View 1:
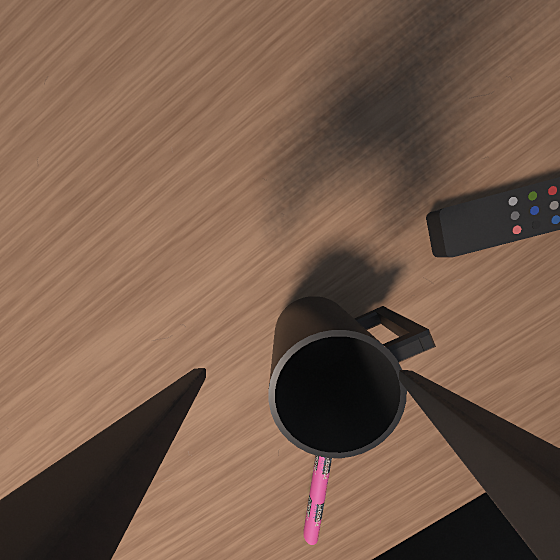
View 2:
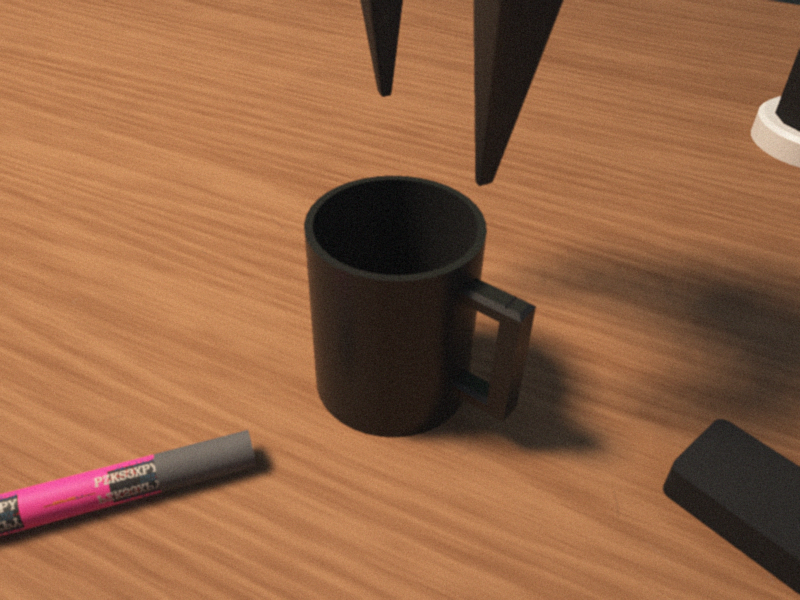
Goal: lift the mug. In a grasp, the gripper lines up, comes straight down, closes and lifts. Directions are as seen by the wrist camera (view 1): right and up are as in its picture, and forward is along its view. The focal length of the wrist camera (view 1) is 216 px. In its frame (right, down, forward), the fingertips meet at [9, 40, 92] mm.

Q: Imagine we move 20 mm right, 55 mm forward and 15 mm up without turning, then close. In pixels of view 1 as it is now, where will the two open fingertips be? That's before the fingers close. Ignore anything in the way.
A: [263, 316] and [384, 317]

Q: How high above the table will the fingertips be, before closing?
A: 61 mm

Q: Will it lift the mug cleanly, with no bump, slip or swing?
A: No
